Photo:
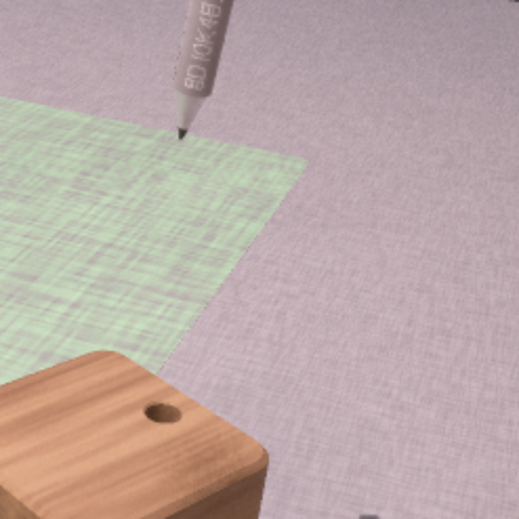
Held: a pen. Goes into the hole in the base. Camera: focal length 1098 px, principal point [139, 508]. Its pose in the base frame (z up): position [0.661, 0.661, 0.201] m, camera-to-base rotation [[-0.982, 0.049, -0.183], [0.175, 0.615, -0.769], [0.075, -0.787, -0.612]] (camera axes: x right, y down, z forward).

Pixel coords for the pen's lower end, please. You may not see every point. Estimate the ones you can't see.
[180, 139]
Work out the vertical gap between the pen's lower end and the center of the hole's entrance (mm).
81.8
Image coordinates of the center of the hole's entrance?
[163, 412]
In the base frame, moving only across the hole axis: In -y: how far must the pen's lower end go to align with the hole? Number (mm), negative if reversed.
15.3
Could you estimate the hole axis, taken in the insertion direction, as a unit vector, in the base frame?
[0.00, 0.00, -1.00]
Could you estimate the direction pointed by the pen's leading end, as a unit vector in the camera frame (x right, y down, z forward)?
[-0.19, 0.71, 0.68]
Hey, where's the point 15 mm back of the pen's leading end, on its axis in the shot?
[195, 72]
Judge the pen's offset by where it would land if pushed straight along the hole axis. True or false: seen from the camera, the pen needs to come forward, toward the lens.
False
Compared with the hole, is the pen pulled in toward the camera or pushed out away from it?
Pulled in
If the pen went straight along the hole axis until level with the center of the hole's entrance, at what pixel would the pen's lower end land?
[150, 444]
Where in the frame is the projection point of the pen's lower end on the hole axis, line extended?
[194, 116]
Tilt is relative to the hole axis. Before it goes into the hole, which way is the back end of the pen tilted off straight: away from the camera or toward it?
The back end is tilted 5° toward the camera.
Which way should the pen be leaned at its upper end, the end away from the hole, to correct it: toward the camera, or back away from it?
Back away from it
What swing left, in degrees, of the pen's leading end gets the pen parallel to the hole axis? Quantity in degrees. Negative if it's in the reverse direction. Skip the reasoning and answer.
-7
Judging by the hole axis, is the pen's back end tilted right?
Yes
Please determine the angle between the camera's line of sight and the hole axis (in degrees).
57
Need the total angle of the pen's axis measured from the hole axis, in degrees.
9
